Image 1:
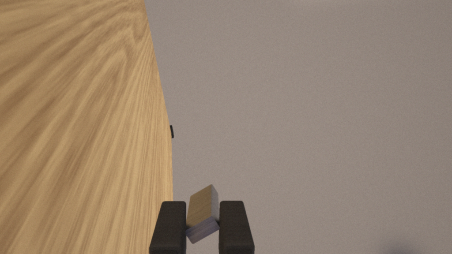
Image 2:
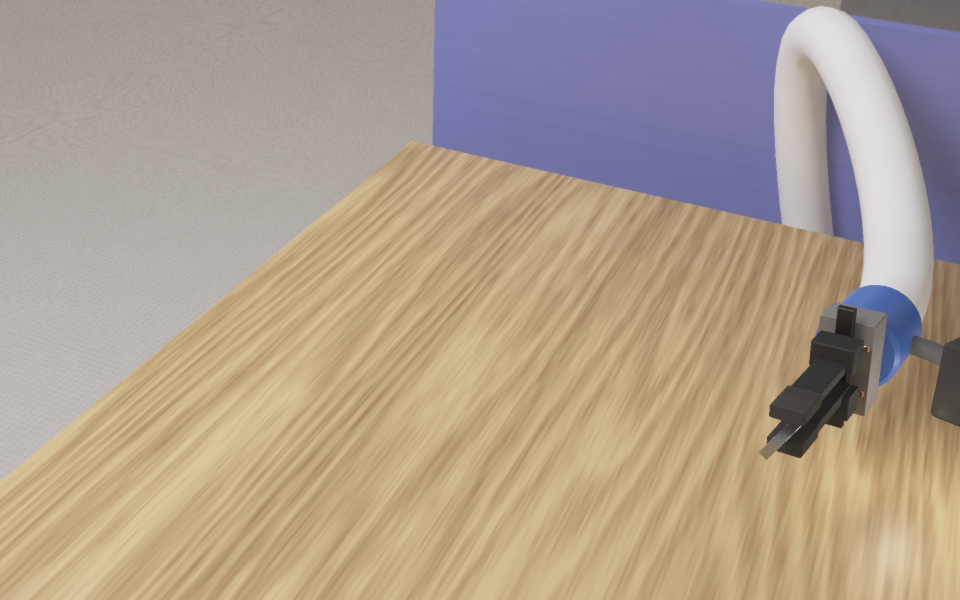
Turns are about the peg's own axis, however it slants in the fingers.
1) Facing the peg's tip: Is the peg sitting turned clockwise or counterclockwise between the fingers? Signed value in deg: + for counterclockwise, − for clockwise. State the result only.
-32

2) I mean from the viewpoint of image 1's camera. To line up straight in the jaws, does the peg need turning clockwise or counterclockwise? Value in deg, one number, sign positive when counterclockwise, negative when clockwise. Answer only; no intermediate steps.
-32

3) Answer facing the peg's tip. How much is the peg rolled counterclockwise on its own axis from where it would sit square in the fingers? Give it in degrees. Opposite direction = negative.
-32
